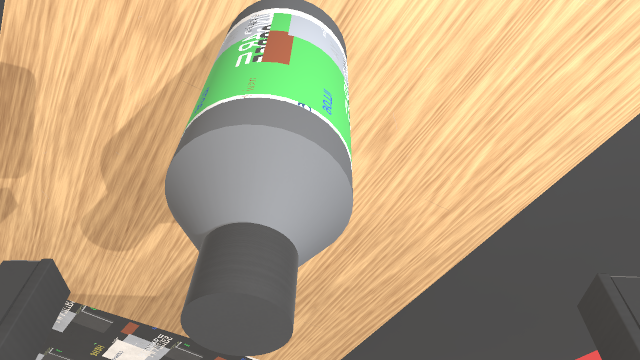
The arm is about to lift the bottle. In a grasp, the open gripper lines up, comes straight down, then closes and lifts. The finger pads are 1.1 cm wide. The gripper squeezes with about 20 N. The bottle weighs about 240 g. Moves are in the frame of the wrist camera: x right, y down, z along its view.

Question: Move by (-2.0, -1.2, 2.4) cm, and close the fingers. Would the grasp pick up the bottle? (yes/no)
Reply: no

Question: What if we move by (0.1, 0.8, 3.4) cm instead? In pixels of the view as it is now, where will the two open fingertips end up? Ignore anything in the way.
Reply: (133, 277) and (517, 288)

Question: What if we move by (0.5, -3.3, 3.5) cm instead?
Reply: (148, 133) and (531, 142)

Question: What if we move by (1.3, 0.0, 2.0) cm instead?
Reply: (158, 258) and (590, 270)
